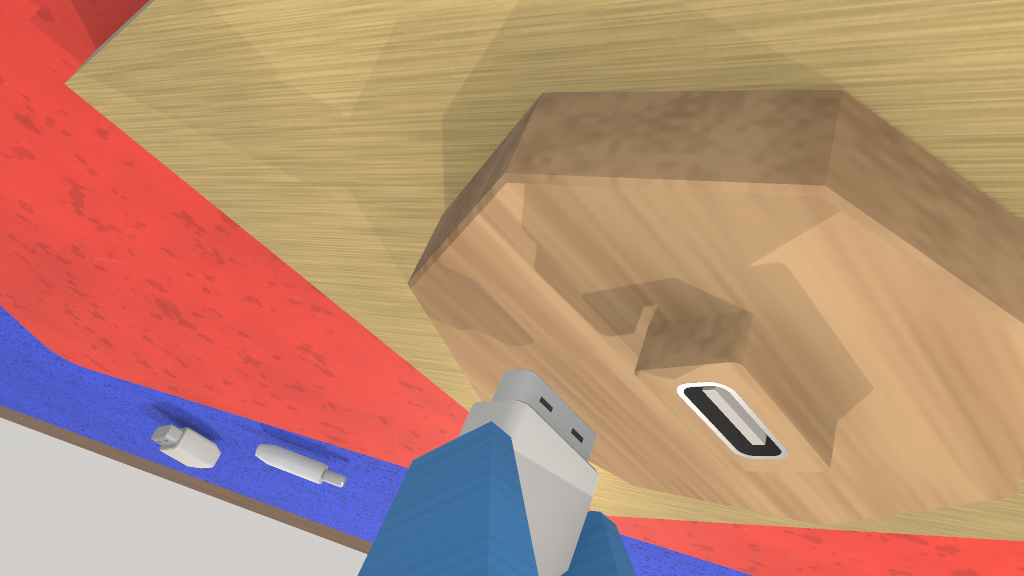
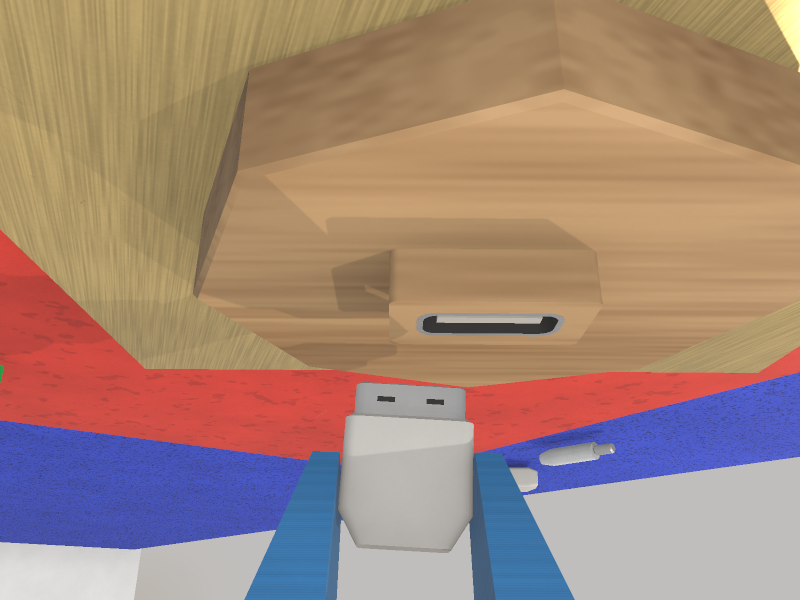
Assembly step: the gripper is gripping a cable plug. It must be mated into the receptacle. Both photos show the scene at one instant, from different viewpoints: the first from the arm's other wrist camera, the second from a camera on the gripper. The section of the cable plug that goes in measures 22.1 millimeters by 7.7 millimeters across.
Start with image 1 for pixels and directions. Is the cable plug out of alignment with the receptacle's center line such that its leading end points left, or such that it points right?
Right

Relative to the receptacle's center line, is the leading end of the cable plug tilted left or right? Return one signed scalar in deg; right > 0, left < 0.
2

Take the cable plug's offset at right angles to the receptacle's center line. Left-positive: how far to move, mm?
-30.3 mm

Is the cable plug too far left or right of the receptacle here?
left

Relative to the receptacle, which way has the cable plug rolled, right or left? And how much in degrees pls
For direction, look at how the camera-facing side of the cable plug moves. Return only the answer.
Right, 1°

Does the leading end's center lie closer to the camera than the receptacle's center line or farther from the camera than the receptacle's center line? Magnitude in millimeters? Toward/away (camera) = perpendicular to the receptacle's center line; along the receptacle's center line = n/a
Farther, 8.8 mm

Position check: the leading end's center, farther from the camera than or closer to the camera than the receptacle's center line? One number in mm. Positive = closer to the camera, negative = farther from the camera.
-8.8

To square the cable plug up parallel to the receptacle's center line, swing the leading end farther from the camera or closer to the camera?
Closer

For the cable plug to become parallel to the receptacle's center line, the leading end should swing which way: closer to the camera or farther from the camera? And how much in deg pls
Closer, 2°
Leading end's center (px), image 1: [551, 405]
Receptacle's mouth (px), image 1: [733, 422]
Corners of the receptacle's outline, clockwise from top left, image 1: [678, 387], [722, 384], [786, 455], [742, 455]
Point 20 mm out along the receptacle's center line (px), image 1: [708, 537]
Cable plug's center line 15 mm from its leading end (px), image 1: [522, 479]
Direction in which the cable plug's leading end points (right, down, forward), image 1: [0.36, -0.76, 0.54]
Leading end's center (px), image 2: [410, 389]
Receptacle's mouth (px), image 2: [489, 324]
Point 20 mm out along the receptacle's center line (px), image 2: [495, 443]
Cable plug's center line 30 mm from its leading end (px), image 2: [403, 544]
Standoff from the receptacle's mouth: 2.9 mm
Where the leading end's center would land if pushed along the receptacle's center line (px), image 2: [410, 376]
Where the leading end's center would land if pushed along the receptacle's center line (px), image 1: [556, 391]
